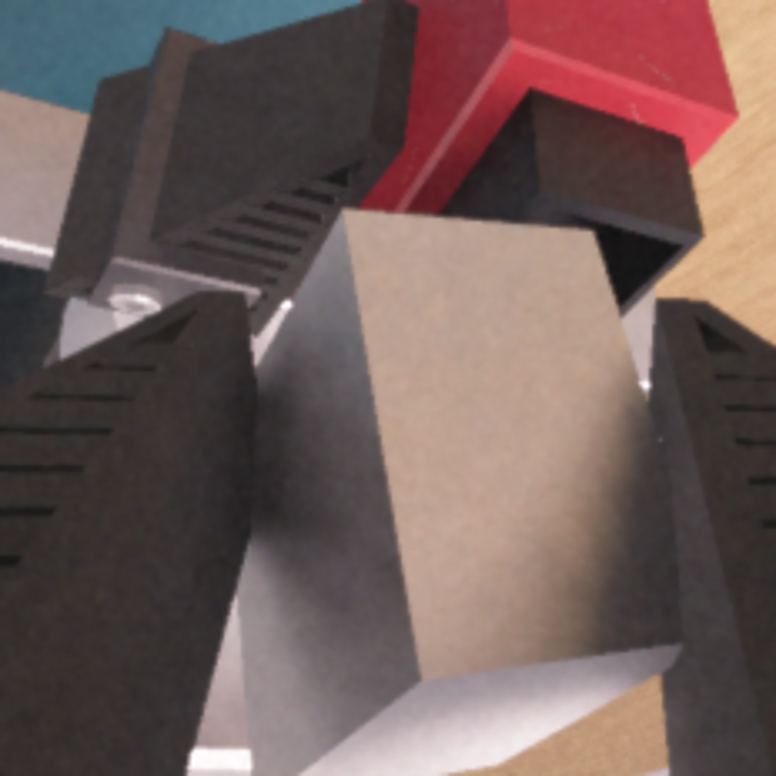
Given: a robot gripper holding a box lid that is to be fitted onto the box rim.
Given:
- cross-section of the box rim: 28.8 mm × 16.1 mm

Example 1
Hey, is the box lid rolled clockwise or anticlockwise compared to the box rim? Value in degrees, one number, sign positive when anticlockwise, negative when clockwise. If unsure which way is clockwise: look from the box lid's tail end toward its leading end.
2
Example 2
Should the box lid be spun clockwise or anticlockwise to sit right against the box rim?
clockwise
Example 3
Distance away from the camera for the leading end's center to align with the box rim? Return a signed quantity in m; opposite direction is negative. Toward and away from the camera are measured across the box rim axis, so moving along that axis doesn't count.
0.0073
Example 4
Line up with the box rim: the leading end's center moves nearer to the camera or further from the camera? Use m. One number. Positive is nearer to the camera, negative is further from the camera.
-0.0073
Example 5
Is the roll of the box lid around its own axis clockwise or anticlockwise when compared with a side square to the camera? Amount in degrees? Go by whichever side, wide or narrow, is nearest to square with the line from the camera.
Clockwise, 26 degrees
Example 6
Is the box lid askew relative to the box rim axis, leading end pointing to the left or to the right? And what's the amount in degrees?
Left, 9 degrees
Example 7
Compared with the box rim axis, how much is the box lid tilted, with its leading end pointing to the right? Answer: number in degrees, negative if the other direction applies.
-9
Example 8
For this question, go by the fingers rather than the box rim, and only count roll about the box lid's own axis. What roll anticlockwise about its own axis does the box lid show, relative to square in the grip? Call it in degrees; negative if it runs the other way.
-27
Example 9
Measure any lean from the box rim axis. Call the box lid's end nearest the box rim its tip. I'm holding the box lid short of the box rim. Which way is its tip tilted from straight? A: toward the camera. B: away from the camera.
A
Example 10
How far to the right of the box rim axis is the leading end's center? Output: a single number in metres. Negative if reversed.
-0.0129
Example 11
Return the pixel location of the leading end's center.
[394, 333]
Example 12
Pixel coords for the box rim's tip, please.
[542, 304]
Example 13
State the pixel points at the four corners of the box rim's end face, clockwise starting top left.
[540, 189], [705, 236], [544, 393], [399, 364]
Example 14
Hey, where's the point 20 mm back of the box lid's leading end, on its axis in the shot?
[439, 576]
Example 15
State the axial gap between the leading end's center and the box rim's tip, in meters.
0.0068 m
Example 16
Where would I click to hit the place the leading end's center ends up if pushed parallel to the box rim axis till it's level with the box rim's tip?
[394, 265]
